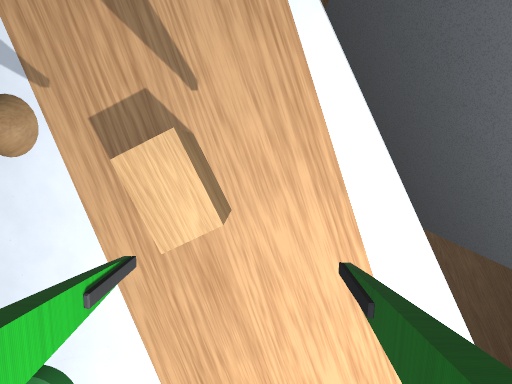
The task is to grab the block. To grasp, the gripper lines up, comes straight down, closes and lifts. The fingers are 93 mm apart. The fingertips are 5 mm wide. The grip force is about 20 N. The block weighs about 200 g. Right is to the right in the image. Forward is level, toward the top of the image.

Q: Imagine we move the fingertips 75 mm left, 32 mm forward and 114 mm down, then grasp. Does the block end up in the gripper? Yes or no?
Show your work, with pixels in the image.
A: Open fingertips: (108, 174) and (215, 177)
Their height above the table: 53 mm
Way in: clear.
The fingers overlap it by 11 mm from their tips.
Width at the pads: 69 mm
Once gripped, the pads press on it about 25° from head-on.
Weight: about 200 g
Center of mass: (178, 188), 15 mm horizontally from the middle of where it's gripped
The pads can hold that.
Answer: Yes

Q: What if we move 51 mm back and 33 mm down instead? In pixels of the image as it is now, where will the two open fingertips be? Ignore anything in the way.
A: (166, 320) and (319, 325)

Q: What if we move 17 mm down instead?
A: (151, 248) and (329, 253)

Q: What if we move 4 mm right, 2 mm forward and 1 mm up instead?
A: (144, 258) and (348, 264)

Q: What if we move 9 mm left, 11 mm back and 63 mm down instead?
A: (166, 242) and (299, 245)

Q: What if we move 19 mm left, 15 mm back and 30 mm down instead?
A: (129, 266) and (289, 271)

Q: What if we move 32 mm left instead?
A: (68, 260) and (267, 267)

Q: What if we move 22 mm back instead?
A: (139, 305) and (336, 311)

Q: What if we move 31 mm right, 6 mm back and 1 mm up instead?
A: (204, 275) and (408, 282)
